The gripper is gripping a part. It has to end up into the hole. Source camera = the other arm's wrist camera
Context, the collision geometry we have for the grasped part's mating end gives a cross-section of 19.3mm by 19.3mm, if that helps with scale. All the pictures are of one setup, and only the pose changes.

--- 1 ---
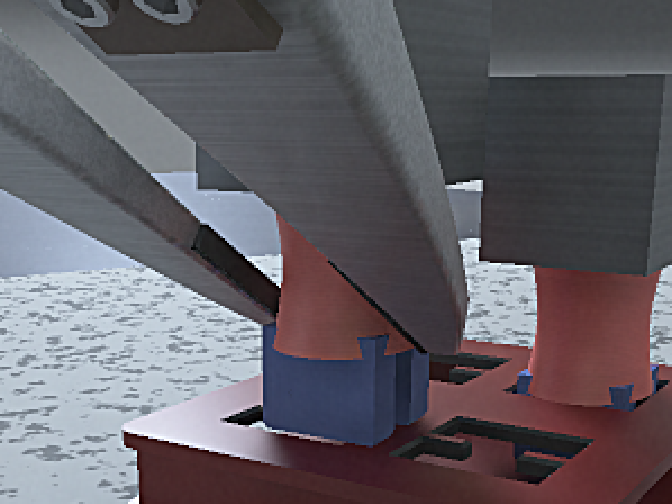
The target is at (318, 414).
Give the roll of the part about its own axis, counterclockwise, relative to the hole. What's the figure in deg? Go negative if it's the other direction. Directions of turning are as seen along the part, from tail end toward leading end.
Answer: 3
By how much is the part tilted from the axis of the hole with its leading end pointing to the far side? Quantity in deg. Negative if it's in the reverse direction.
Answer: 0
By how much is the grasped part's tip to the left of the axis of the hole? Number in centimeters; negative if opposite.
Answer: -0.47
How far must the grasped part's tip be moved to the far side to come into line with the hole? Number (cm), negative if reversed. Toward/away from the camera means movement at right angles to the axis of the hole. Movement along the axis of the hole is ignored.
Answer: 0.59
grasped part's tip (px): (347, 421)

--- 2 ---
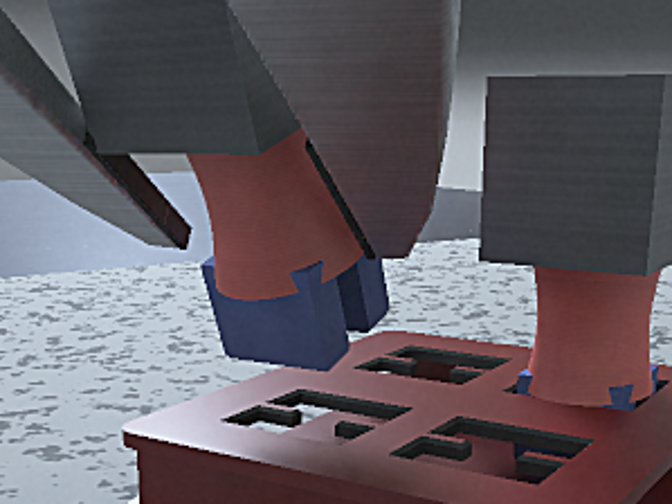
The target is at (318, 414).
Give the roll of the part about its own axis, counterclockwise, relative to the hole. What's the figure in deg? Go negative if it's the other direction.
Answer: -1
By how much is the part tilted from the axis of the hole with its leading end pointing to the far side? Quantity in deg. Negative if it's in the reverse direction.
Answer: 15
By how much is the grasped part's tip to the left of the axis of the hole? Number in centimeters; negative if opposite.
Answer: 0.14
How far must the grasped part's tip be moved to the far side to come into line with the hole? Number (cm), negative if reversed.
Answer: 0.24
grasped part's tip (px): (309, 336)

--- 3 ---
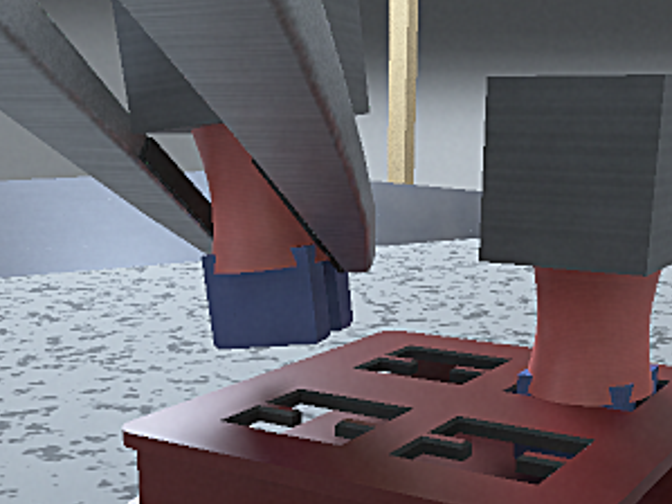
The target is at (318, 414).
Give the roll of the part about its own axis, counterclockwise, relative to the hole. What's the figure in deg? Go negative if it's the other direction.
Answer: 13
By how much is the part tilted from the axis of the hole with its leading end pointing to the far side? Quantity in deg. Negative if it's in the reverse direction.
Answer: -4
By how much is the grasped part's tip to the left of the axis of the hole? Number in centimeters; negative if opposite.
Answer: 0.55
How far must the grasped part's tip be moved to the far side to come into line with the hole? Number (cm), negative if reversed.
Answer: -1.83
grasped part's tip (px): (286, 337)

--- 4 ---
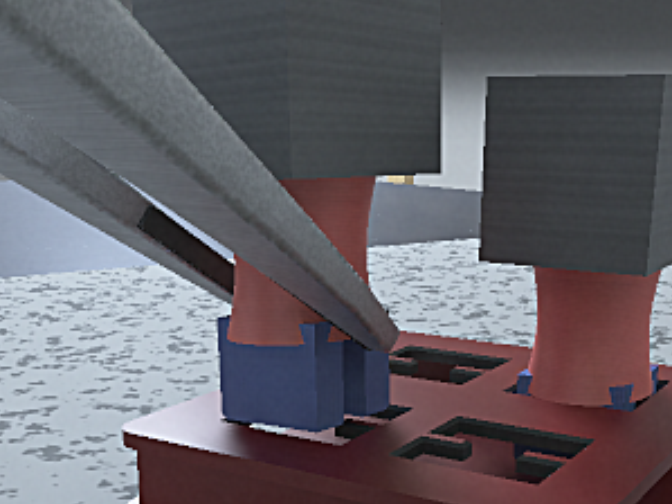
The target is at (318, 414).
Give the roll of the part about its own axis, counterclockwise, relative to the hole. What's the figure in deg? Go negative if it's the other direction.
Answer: -4
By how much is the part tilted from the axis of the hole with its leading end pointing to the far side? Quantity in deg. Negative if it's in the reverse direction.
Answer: -4
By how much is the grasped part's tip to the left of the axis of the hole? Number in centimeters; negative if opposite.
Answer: 0.19
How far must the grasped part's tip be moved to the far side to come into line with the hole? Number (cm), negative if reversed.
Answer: 0.34
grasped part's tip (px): (306, 414)

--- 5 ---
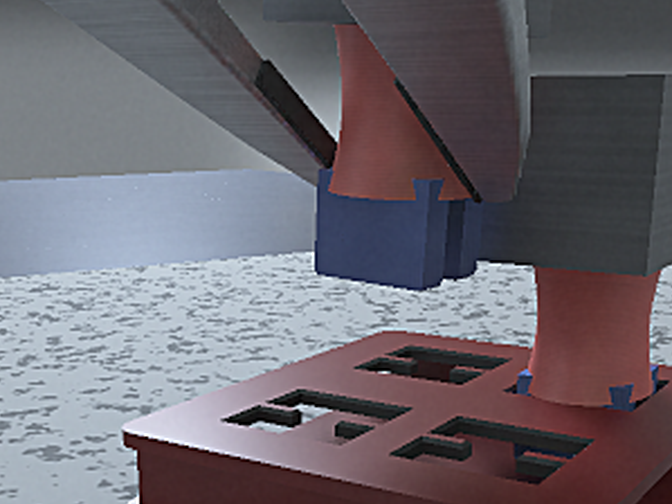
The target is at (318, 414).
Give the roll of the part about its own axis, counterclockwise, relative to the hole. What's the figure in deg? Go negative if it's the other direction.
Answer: 0
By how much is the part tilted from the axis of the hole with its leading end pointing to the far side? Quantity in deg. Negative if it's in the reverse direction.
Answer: 1
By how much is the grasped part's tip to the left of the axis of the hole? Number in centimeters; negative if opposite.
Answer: -1.25
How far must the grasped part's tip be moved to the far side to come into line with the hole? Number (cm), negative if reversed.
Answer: -0.36
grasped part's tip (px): (396, 275)

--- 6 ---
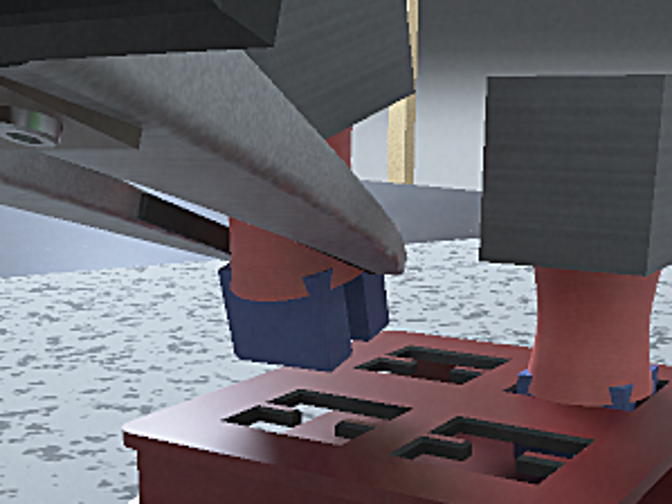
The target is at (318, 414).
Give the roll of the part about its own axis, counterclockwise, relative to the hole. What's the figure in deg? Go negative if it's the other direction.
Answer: 0
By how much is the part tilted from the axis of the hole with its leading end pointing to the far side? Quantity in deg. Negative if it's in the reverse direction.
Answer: 11
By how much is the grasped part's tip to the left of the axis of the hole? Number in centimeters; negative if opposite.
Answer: 0.07
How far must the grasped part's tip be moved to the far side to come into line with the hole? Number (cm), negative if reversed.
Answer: -0.96
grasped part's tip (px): (313, 343)

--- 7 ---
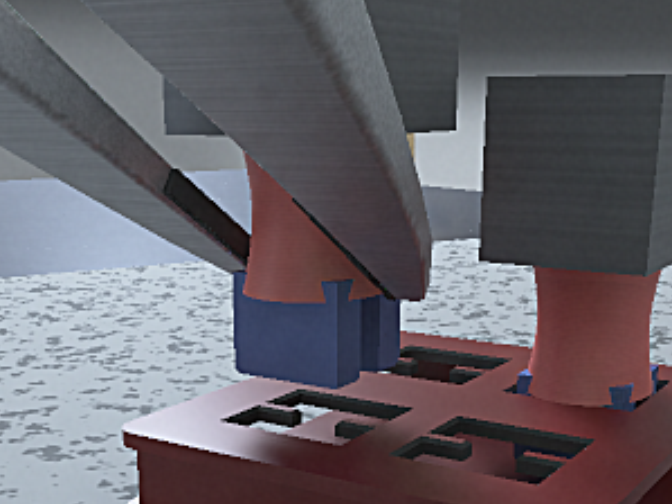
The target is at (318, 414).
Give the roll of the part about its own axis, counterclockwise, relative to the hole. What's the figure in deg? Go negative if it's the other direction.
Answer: 0
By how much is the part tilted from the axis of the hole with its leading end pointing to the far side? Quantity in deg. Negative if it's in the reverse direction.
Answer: 0
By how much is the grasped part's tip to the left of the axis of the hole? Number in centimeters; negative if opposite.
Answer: 0.00
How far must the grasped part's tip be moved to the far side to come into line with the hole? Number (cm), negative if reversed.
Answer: 0.00
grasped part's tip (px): (318, 369)

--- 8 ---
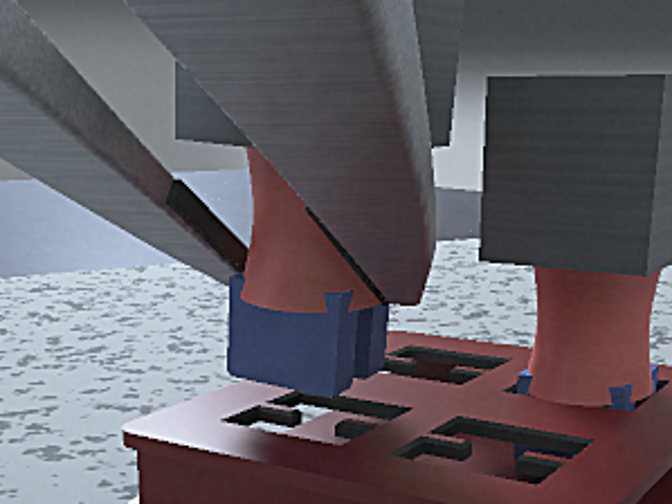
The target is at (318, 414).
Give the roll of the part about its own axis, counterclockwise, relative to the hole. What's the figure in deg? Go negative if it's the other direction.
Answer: 6
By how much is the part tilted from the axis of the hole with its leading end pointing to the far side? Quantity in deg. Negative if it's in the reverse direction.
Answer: 2
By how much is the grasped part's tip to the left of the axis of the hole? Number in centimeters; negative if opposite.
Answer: 0.18
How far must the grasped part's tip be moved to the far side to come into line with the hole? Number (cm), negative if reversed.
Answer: -0.26
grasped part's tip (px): (307, 373)
